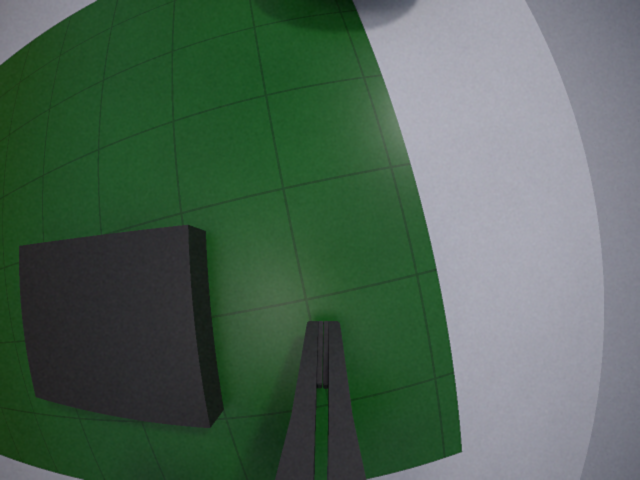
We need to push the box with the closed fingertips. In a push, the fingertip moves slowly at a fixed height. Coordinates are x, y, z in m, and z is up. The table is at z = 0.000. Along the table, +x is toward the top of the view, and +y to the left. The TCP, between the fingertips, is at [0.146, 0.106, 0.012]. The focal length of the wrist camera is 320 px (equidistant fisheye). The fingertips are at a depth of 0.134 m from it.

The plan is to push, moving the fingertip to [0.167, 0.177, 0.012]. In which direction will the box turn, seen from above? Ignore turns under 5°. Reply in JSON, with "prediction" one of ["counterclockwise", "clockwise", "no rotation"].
{"prediction": "counterclockwise"}

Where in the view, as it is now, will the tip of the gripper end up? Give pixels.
[170, 271]

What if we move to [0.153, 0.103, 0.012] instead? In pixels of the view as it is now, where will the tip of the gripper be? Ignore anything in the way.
[331, 308]

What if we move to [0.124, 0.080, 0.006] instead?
[381, 366]

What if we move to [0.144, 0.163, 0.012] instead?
[197, 323]

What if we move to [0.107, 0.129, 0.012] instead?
[272, 406]
